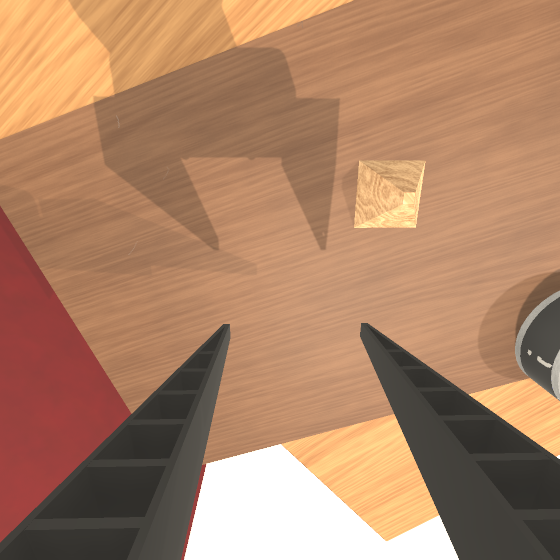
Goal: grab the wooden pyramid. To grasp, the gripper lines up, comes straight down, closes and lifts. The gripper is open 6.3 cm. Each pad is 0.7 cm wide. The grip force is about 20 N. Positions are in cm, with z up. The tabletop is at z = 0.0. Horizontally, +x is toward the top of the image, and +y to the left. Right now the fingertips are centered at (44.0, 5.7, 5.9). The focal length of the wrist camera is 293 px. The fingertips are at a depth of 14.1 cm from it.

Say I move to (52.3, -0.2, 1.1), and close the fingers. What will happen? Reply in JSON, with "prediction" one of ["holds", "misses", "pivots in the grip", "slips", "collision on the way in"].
{"prediction": "misses"}

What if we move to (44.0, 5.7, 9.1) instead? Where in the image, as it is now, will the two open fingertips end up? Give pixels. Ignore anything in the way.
(218, 371) and (383, 369)

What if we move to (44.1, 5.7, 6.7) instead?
(227, 336) and (365, 335)

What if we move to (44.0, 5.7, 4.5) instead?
(234, 316) and (353, 315)

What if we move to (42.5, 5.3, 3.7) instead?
(243, 334) and (353, 333)
